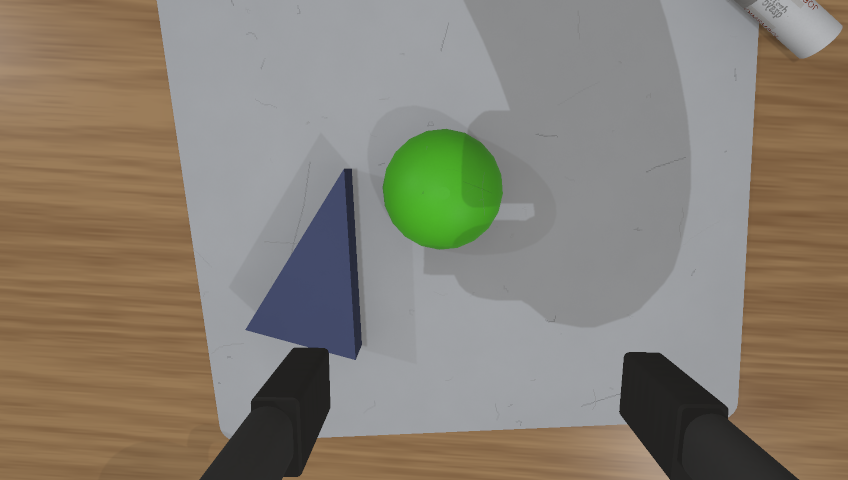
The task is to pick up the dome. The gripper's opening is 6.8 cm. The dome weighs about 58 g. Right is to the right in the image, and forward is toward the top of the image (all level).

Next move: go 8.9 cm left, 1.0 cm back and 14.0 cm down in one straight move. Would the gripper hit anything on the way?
No.
